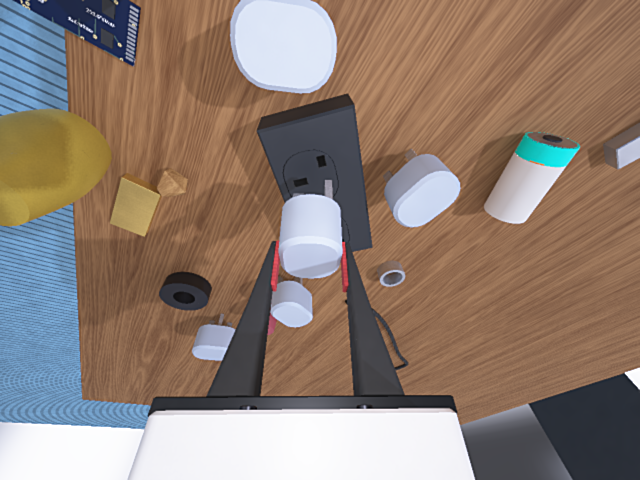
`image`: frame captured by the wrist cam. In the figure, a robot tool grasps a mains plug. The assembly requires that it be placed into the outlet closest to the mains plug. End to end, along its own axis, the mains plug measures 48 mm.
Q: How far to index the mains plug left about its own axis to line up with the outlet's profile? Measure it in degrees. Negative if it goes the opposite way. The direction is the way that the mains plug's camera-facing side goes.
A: 15
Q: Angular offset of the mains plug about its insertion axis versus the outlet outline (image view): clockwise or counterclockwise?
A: clockwise
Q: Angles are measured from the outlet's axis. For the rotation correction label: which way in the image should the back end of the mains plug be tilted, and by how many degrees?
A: Right, 4°
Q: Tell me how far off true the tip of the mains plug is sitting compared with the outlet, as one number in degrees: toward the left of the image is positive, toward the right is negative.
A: -4°
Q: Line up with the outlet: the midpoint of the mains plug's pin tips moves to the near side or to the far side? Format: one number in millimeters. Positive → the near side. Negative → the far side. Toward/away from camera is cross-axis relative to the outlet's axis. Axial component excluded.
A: 1
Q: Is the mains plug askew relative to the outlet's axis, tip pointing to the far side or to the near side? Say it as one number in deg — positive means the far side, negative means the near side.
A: -17
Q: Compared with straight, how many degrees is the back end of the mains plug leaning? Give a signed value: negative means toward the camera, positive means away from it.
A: +17°
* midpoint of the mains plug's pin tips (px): (311, 195)
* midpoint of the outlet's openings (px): (311, 180)
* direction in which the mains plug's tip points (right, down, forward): [-0.01, -0.86, 0.51]
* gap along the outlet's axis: 18 mm
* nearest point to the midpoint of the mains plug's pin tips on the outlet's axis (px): (312, 194)
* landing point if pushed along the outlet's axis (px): (310, 181)
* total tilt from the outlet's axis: 17°
